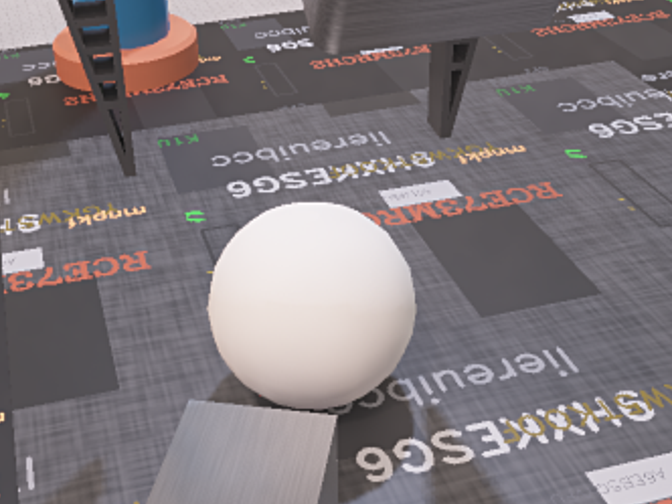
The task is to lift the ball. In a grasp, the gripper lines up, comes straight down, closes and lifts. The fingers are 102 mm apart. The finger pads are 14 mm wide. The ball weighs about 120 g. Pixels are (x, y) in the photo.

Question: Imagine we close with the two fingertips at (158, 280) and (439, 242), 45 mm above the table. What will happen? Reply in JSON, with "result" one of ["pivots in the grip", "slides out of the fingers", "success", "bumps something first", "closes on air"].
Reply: {"result": "success"}
